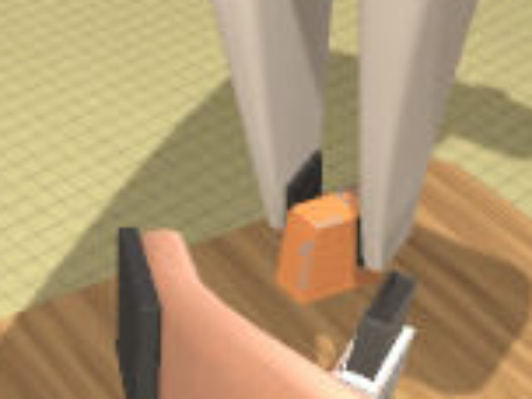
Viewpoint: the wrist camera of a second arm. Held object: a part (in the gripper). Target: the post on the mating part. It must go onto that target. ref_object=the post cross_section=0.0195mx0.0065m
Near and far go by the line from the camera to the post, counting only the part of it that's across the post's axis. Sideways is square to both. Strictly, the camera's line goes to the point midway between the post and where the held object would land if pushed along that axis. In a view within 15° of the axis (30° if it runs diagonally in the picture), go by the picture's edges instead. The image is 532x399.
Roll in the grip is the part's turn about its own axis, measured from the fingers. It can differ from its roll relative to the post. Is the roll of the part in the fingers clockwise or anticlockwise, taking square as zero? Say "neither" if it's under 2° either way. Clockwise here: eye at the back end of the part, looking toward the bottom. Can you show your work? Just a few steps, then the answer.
Across its bottom, its midline runs from (315, 269) to (342, 292)
Square in the fingers, that would run from (310, 272) to (348, 289)
So it's rolled about 23° clockwise
=> clockwise
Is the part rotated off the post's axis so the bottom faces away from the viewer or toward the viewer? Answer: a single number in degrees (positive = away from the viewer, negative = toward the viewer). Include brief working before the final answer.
If it were straight, the part would be seen about 50° from end-on
It's seen about 55° from end-on
Its back end leans 55 - 50 = 5° away from the viewer, so its bottom points toward the viewer
=> -5
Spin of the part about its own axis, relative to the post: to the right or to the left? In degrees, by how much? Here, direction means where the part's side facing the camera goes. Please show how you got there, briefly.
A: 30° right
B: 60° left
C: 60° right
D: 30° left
Across its bottom, its midline runs from (315, 269) to (342, 292)
Matched to the post, that would run from (309, 273) to (349, 288)
So it's rolled about 30° to the left
=> D
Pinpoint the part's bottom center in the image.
(329, 280)
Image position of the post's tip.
(390, 298)
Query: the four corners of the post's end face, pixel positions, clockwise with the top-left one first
(391, 268), (419, 279), (389, 330), (360, 318)
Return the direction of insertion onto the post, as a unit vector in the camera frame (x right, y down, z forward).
[-0.01, 0.72, 0.69]
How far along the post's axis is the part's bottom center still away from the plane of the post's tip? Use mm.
2.2 mm
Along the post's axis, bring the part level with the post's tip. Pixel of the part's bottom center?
(327, 288)
